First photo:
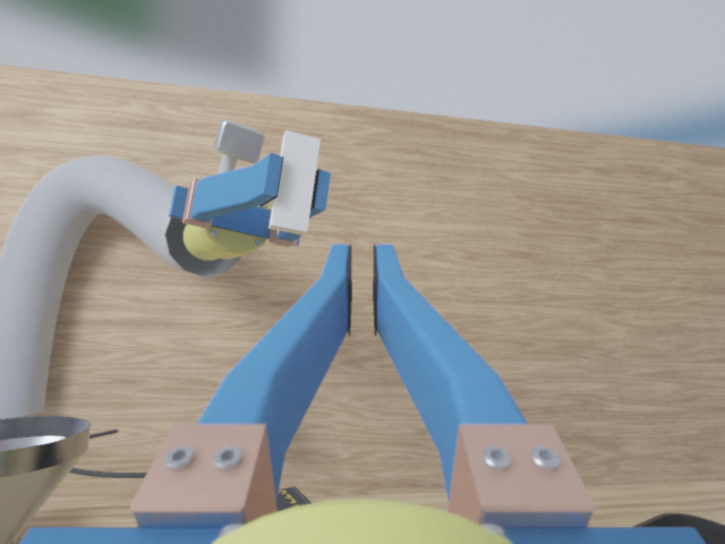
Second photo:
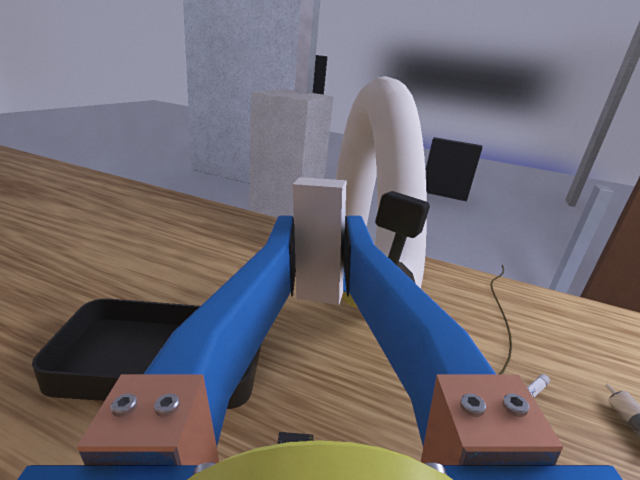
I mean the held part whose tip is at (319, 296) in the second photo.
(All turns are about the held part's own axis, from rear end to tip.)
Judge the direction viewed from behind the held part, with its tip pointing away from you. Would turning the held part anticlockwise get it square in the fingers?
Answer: Yes
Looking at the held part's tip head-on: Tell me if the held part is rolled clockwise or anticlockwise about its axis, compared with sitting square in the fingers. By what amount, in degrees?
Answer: 13° anticlockwise
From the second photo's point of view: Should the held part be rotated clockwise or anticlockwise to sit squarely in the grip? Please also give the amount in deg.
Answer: 13° anticlockwise
